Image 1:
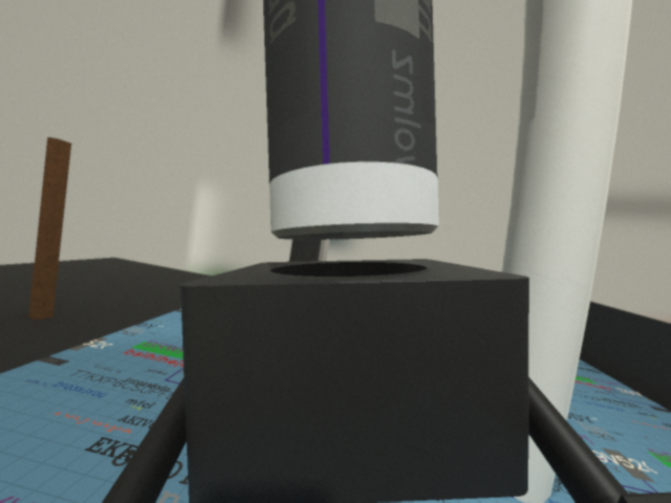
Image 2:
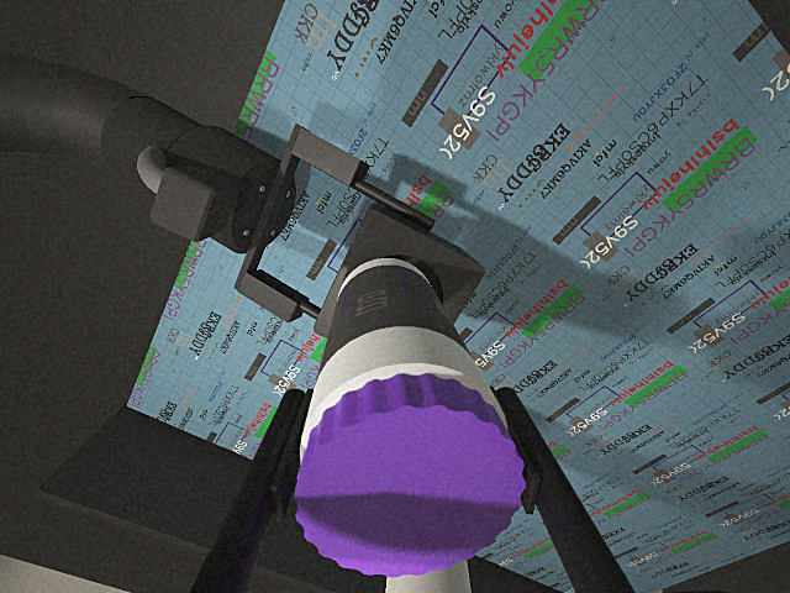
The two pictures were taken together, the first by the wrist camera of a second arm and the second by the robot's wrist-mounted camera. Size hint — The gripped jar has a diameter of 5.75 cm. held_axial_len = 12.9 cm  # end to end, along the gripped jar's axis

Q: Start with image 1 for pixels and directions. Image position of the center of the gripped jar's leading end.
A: [353, 236]
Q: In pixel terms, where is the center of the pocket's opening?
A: [348, 267]
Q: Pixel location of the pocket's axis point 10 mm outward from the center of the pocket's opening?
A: [347, 241]
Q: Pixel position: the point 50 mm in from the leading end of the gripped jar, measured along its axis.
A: [349, 96]
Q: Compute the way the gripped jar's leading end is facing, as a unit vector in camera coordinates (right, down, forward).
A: [0.03, 1.00, 0.01]
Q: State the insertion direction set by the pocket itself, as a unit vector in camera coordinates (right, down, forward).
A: [0.02, 1.00, 0.03]
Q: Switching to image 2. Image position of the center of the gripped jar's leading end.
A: [386, 304]
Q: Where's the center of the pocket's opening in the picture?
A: [398, 299]
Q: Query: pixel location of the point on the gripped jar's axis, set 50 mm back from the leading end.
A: [391, 343]
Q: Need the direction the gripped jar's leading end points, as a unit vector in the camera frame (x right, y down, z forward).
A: [-0.10, -0.34, 0.94]
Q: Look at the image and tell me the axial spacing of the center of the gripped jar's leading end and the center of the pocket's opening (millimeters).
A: 12 mm
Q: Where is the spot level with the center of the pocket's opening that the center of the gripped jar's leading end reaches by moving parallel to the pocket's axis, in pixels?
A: [386, 297]
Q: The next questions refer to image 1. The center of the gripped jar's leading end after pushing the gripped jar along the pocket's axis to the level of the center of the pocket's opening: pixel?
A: [354, 269]
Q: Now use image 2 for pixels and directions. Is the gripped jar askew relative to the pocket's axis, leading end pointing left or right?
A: Left
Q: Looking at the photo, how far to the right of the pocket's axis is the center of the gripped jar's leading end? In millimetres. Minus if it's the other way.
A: -8
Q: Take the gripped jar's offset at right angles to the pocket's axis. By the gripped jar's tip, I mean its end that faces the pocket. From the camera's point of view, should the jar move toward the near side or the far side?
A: Toward the far side.
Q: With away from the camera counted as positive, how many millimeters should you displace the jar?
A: 2 mm
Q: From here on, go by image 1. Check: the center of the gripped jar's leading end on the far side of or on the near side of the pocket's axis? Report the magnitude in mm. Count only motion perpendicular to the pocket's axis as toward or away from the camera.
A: Near side, 8 mm
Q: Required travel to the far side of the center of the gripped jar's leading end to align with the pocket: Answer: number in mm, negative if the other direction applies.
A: +8
